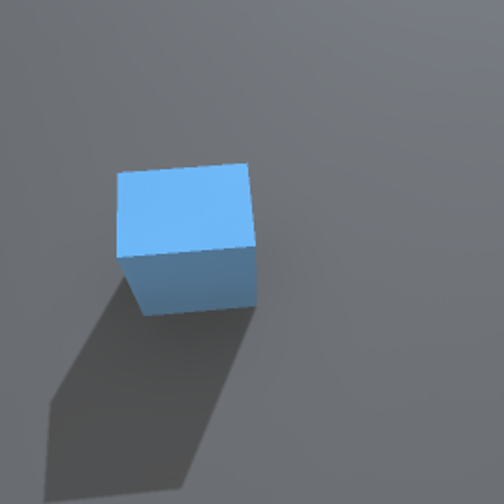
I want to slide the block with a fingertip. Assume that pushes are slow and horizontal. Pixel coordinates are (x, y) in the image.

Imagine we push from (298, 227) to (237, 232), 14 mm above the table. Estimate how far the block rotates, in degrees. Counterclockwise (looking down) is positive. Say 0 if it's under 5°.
13

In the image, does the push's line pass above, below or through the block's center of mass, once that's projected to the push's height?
Above it

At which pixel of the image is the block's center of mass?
(192, 244)

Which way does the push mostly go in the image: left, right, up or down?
left
